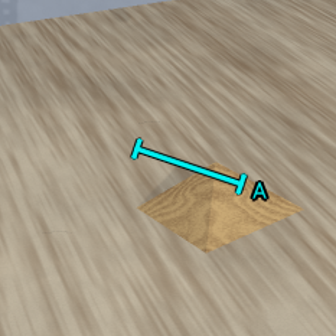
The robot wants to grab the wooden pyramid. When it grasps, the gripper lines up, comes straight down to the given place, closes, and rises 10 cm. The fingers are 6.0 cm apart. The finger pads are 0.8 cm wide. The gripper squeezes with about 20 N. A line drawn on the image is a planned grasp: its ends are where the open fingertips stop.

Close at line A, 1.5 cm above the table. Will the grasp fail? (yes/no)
yes
